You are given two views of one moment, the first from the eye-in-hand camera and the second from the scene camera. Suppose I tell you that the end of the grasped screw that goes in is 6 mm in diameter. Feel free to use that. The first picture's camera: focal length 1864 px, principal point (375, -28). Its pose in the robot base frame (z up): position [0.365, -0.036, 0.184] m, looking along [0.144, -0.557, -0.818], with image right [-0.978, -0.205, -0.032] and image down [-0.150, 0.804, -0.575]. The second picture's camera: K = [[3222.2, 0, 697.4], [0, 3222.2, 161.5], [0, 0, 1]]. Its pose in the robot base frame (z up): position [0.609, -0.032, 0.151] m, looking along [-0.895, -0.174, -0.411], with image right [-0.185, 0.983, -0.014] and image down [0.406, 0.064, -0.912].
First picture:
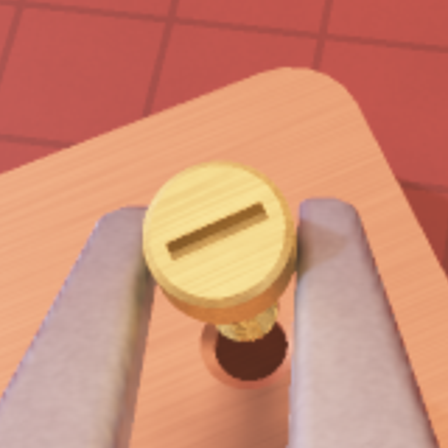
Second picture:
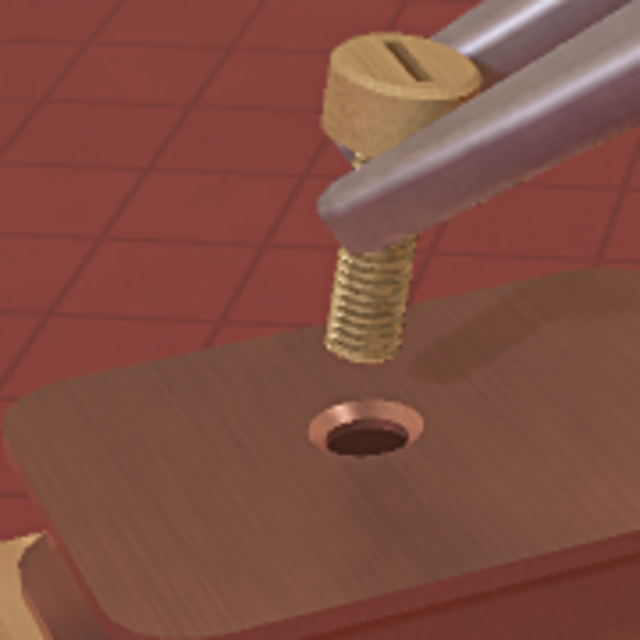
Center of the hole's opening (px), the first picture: (250, 342)
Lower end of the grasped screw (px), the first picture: (245, 308)
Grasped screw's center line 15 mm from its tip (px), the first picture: (229, 263)
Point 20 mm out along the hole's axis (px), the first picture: (228, 240)
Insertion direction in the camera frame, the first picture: [0.03, 0.57, 0.82]
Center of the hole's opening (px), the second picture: (366, 427)
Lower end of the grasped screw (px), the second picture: (361, 347)
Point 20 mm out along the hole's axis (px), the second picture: (351, 197)
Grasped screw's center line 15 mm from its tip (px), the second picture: (389, 174)
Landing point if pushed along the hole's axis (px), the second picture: (366, 426)
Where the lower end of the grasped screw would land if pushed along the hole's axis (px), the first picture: (252, 342)
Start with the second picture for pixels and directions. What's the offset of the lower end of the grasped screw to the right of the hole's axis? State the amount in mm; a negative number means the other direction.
0.1
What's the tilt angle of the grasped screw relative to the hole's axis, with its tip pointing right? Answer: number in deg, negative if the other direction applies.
-11
